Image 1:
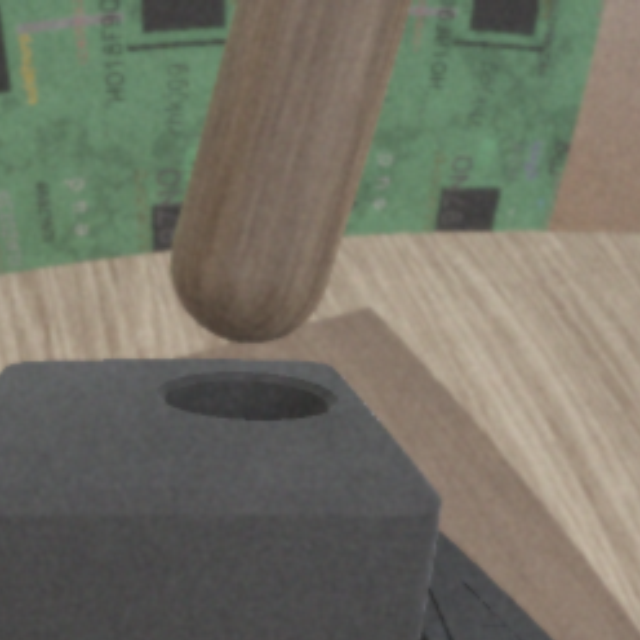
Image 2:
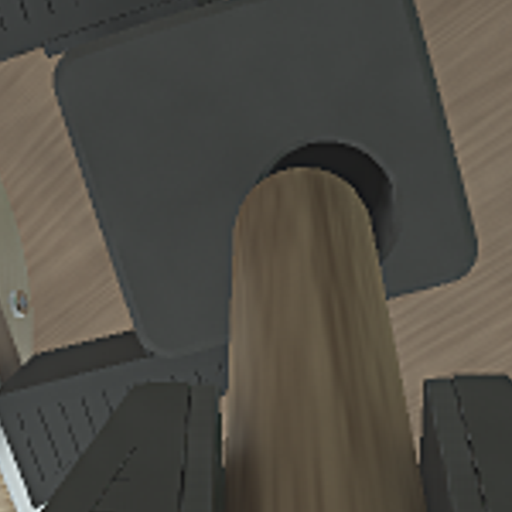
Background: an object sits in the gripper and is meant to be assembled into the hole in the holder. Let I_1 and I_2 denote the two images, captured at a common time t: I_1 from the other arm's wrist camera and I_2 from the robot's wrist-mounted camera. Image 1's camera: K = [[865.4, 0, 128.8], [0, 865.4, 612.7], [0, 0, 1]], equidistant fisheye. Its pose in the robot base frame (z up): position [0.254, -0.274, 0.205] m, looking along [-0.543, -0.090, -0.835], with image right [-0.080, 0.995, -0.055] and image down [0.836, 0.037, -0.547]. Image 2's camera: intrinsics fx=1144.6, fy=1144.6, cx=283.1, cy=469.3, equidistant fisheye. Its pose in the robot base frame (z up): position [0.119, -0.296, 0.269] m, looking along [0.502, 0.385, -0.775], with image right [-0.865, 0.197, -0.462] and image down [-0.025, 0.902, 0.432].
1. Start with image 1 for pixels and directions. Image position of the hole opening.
x=247, y=393

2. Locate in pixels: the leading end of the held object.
x=229, y=337

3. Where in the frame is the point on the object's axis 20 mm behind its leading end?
x=283, y=147

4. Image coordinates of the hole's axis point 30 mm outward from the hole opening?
x=253, y=107

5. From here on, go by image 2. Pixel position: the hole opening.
x=327, y=211

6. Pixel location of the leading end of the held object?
x=300, y=208

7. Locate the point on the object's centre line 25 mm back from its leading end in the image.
x=308, y=309

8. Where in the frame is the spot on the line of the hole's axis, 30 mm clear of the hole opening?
x=331, y=264

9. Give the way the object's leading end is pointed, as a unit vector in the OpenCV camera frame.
[-0.02, -0.61, 0.80]

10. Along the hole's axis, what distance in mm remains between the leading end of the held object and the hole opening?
6.6 mm

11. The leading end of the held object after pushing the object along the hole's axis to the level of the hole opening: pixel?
x=301, y=199

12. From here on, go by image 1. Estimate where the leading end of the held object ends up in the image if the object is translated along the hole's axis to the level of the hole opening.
x=227, y=400

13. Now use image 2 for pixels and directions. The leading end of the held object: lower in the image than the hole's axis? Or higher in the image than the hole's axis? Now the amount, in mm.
1.5 mm higher

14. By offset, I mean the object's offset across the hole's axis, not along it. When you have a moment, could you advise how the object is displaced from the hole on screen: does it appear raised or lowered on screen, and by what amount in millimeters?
Raised, 1.5 mm

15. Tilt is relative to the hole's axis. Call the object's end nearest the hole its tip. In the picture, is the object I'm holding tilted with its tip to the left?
Yes

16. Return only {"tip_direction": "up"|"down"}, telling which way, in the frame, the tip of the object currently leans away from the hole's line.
{"tip_direction": "up"}

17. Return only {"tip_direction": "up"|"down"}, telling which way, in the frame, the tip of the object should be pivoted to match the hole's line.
{"tip_direction": "down"}

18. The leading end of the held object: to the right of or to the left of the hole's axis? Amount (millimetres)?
3.3 mm left

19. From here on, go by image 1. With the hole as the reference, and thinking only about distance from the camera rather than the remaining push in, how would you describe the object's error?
Closer to the camera than the target
